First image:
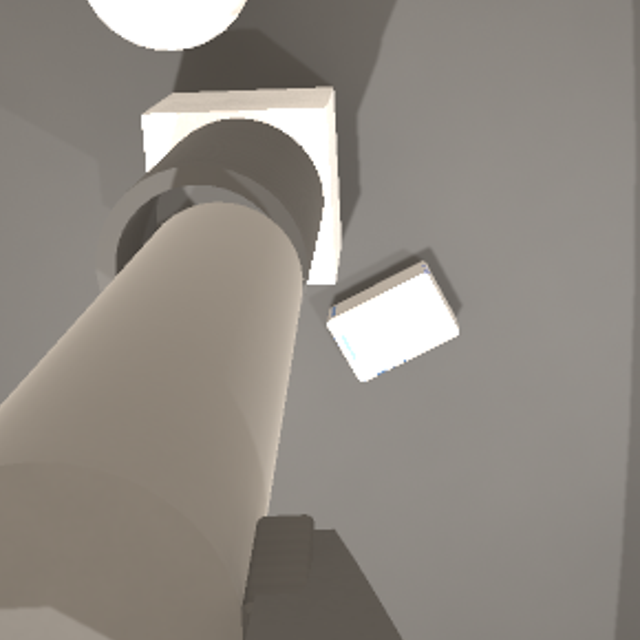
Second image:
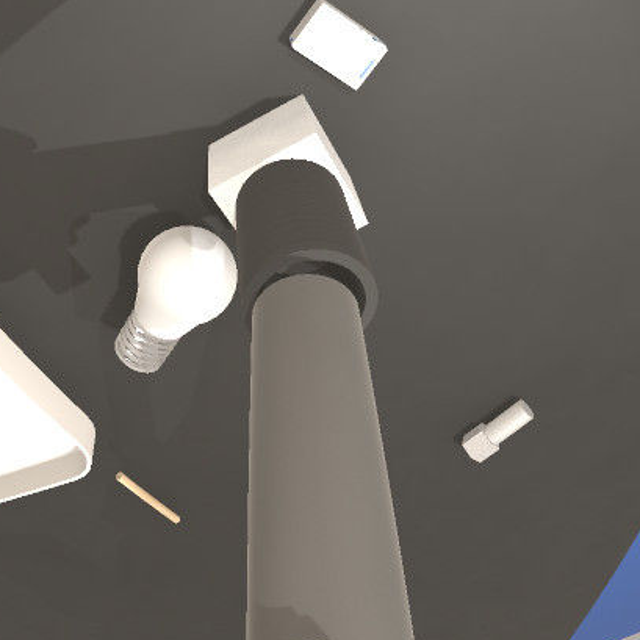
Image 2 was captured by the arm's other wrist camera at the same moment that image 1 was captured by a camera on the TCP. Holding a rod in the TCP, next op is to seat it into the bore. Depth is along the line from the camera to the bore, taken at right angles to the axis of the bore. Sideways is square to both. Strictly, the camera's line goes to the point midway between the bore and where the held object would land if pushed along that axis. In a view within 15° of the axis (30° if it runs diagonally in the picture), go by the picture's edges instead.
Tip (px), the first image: (221, 282)
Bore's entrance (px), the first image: (202, 269)
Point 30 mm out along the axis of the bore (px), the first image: (173, 321)
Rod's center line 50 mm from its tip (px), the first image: (181, 366)
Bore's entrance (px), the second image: (310, 305)
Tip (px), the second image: (305, 316)
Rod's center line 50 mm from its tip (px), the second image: (316, 454)
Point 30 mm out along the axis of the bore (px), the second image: (325, 375)
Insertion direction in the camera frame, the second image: [-0.10, -0.49, 0.87]
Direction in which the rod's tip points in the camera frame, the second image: [-0.03, -0.49, 0.87]
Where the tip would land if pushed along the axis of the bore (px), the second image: (301, 295)
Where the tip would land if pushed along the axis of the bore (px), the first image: (228, 267)

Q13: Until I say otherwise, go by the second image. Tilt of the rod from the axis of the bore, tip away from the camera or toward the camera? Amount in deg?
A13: Away, 0.9°

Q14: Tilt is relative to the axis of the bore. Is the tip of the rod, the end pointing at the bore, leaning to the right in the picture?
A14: Yes

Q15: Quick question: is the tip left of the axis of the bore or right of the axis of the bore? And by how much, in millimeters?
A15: Left, 2.1 mm

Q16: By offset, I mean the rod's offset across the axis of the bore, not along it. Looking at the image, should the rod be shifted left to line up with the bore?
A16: No

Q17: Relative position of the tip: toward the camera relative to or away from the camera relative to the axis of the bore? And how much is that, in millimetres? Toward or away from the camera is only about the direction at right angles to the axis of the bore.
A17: Toward, 4.9 mm
